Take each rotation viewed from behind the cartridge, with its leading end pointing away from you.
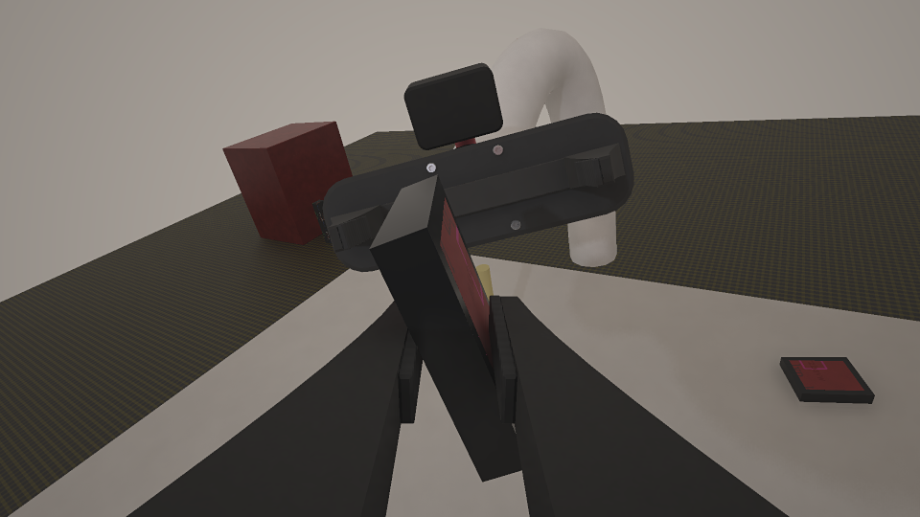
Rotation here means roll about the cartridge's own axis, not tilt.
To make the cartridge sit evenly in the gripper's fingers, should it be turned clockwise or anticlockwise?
clockwise
